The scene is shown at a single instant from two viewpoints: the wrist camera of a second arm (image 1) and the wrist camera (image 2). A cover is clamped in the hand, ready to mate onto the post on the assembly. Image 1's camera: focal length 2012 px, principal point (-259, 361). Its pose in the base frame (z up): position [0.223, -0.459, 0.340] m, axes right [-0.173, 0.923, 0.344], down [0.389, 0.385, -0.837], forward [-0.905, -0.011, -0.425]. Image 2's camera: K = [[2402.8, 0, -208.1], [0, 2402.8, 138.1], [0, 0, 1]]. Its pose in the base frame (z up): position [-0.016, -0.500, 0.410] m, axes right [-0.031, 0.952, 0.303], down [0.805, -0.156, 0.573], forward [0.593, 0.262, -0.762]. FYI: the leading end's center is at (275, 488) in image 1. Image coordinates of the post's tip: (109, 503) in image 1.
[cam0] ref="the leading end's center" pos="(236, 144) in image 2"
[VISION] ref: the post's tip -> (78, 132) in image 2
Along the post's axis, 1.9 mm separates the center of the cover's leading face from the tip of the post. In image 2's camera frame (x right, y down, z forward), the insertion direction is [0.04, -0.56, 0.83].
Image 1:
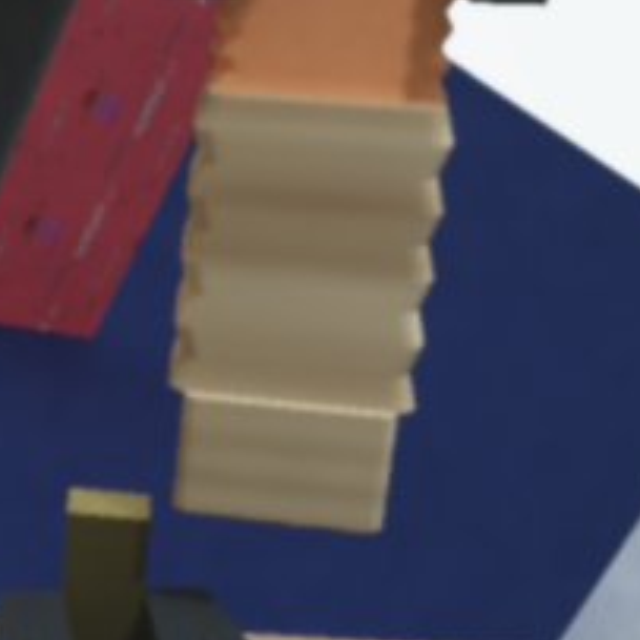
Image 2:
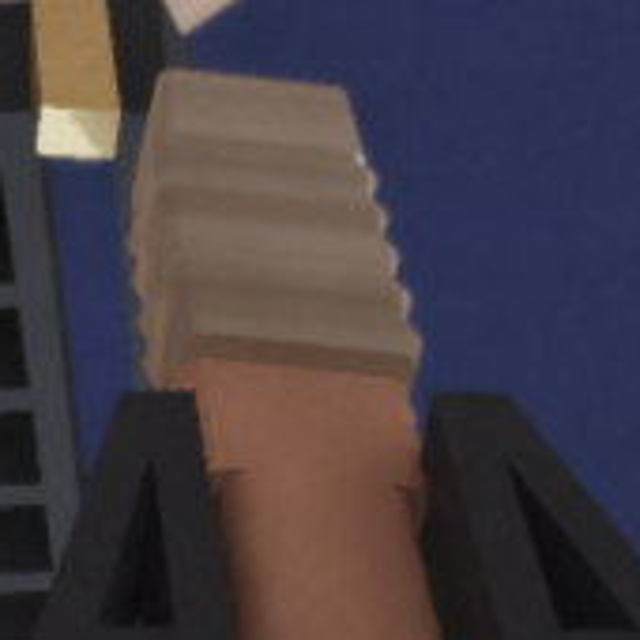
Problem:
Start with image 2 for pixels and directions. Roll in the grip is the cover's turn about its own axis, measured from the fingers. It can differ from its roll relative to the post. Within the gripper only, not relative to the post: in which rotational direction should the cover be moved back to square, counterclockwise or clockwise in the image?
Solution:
Counterclockwise
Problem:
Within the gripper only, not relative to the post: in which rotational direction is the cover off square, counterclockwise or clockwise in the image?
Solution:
Clockwise
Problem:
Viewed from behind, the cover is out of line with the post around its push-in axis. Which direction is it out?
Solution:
Clockwise
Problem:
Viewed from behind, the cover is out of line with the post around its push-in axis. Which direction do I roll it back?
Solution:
Counterclockwise
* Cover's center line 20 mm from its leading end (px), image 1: (308, 220)
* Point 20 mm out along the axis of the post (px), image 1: (133, 239)
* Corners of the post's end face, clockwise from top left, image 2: (42, 107), (120, 112), (113, 157), (36, 153)
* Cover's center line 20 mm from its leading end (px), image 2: (270, 311)
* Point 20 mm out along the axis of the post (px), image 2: (95, 296)
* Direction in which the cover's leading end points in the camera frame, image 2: [0.04, -0.56, 0.83]
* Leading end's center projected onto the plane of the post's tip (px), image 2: (233, 130)
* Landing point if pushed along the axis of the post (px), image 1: (272, 512)
